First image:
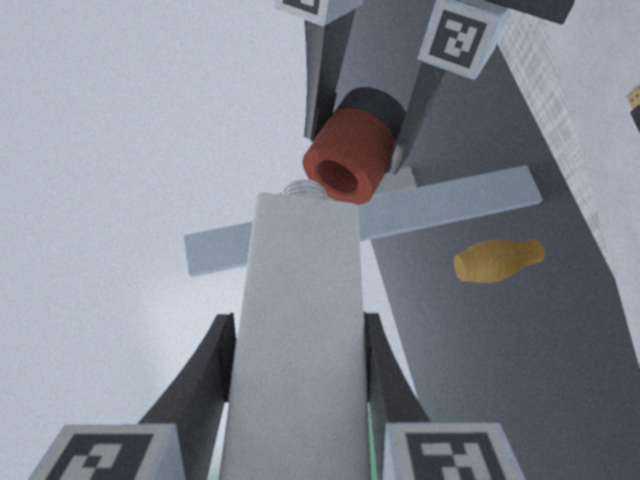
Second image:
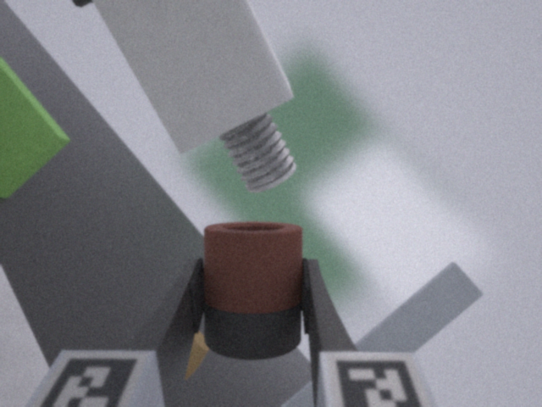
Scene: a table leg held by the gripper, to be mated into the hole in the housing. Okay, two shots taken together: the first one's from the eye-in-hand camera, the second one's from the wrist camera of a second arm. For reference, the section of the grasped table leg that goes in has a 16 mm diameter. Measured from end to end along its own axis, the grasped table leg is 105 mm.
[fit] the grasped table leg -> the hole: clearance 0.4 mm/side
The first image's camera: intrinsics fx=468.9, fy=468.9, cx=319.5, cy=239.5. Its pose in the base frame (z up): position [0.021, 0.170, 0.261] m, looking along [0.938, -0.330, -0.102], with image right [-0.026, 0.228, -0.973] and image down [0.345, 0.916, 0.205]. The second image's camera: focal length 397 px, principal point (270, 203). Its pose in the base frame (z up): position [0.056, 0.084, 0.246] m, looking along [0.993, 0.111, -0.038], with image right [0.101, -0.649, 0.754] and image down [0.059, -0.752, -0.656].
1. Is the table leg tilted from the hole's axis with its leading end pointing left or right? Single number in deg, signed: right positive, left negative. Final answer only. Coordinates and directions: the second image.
27

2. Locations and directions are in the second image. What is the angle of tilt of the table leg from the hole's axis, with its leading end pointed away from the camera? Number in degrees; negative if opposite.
20

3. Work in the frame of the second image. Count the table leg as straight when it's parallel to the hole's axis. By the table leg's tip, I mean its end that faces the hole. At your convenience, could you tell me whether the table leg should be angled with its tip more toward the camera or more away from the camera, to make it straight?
Toward

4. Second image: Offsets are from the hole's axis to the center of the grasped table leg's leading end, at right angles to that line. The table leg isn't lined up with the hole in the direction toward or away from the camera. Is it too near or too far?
Too near

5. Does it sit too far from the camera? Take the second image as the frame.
No.

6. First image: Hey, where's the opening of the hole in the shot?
(336, 178)

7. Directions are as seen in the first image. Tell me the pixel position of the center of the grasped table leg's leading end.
(304, 196)

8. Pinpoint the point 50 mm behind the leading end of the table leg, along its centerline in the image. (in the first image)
(298, 312)

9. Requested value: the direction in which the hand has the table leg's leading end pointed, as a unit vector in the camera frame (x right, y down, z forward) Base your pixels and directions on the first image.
[0.00, -0.68, 0.73]

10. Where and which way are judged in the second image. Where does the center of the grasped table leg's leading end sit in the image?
(272, 178)

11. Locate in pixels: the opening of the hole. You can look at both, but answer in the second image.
(253, 226)

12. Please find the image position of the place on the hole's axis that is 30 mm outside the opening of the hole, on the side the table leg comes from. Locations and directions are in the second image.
(254, 123)

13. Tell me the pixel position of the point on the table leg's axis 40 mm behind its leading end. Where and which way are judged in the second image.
(200, 41)

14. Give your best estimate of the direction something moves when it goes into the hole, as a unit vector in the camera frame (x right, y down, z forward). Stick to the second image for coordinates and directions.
[-0.01, 1.00, 0.06]

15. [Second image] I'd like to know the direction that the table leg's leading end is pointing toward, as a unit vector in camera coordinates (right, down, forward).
[0.44, 0.82, 0.36]

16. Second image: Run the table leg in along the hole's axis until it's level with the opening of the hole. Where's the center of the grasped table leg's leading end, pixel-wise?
(271, 228)

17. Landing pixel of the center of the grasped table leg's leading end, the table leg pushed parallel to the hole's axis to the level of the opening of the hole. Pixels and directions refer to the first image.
(323, 167)
